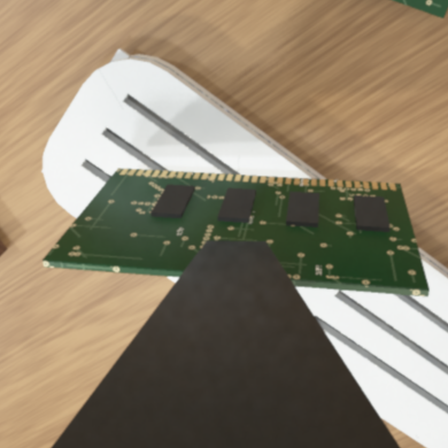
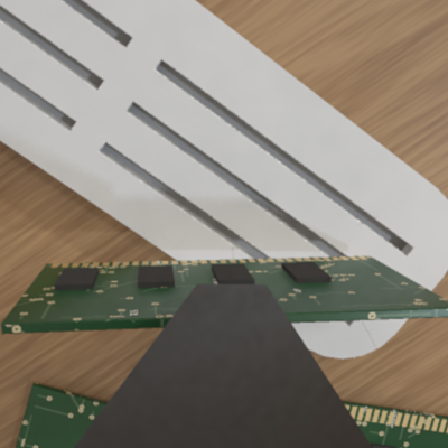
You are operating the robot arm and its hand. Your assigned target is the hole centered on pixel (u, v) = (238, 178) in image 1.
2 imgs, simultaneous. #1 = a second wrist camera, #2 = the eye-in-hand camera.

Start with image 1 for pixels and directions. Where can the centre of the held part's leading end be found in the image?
[255, 178]
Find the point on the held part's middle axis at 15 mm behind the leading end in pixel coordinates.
[247, 206]
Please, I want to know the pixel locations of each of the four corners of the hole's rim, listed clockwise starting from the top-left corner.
[130, 95], [342, 247], [337, 254], [124, 102]
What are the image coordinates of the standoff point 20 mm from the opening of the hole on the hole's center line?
[233, 207]
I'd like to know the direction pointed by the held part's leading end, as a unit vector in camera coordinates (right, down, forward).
[0.13, -0.46, 0.88]
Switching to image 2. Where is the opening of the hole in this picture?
[233, 238]
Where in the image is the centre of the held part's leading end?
[213, 263]
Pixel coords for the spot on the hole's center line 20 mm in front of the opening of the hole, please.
[237, 265]
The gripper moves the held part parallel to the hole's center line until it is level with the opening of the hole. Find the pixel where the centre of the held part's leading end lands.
[212, 252]
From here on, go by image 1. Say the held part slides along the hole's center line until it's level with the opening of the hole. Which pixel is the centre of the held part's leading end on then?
[256, 167]
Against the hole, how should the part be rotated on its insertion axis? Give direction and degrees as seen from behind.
Clockwise 36°
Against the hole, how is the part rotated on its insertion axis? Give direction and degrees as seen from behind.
Anticlockwise 36°
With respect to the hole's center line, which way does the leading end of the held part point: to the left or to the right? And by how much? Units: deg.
4 degrees right
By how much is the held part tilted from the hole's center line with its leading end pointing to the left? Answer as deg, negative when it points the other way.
-4
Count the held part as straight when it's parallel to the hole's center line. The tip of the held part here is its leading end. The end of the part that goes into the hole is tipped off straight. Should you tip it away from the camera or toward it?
away
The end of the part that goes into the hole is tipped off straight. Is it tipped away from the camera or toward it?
toward
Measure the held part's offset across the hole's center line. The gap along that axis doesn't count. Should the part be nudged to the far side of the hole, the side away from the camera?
Yes
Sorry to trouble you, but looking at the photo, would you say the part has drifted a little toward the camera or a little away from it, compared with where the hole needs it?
toward
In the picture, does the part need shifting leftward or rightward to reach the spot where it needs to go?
It needs shifting leftward.
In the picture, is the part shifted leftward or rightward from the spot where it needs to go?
It's shifted rightward.
